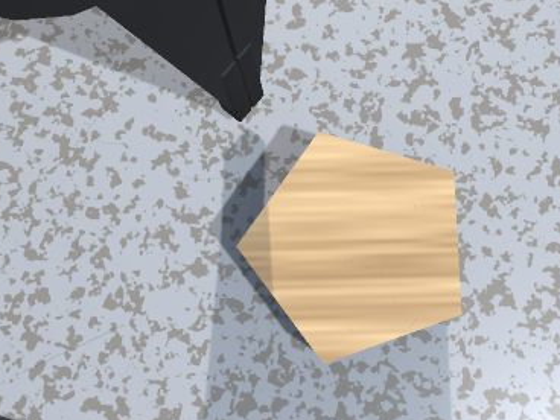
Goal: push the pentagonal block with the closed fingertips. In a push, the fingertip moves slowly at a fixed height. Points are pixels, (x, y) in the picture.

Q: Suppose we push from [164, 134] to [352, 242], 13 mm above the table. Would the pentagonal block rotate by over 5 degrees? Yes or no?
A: No
